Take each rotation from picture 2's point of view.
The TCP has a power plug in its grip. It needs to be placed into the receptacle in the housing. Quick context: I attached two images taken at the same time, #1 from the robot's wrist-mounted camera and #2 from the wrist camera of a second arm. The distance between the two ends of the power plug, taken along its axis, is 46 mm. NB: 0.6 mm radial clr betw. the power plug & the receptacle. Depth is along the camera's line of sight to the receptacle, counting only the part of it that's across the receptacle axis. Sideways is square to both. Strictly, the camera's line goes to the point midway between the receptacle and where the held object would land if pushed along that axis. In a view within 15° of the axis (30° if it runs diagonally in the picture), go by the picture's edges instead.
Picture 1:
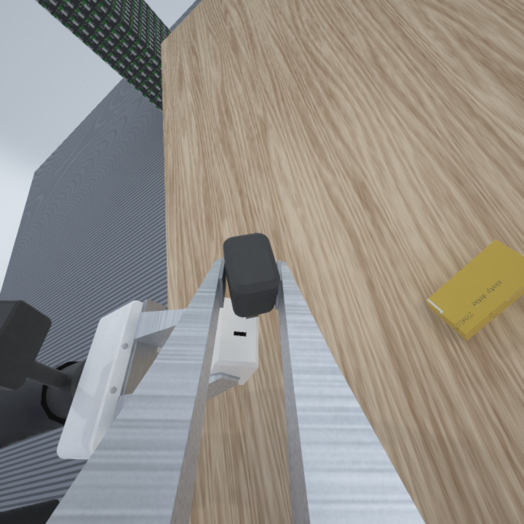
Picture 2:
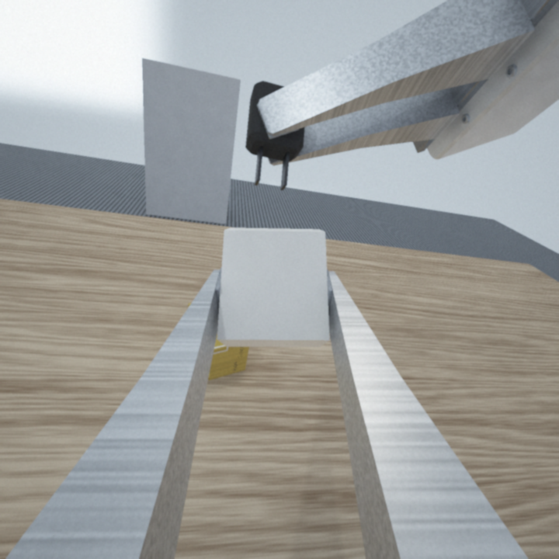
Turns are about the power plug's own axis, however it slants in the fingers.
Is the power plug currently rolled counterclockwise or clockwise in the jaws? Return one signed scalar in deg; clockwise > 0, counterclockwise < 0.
14.4

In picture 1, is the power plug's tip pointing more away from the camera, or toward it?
Away
